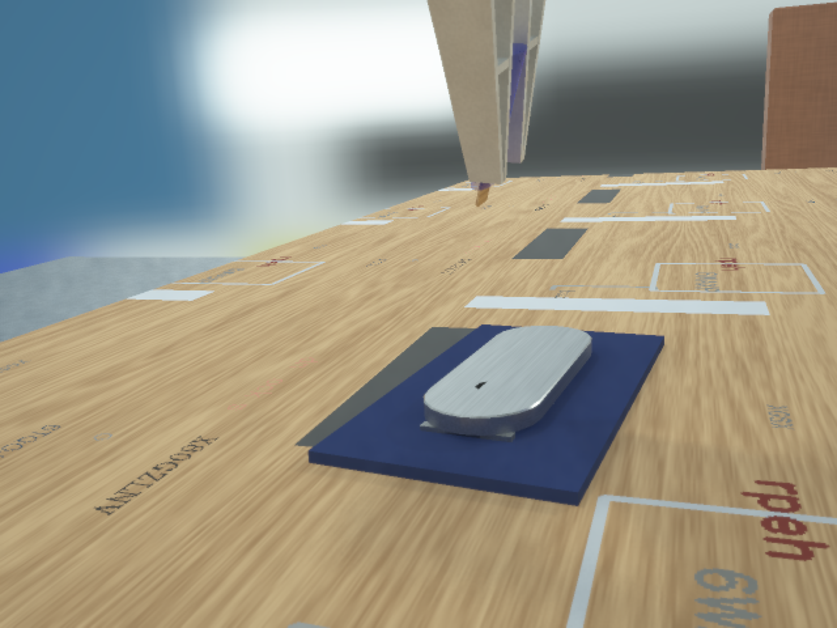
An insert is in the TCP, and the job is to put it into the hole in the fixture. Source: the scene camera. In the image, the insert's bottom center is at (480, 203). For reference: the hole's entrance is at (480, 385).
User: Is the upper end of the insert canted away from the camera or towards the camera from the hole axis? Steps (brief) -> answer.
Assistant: If it were straight, the insert would be seen about 84° from end-on
It's seen about 62° from end-on
Its upper end leans 84 - 62 = 22° towards the camera, so its bottom points away from the camera
=> Towards
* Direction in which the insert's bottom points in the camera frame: [-0.14, 0.79, 0.60]
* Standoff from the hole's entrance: 48.6 mm
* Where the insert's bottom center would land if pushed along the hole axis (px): (487, 384)
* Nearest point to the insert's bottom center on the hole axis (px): (472, 204)
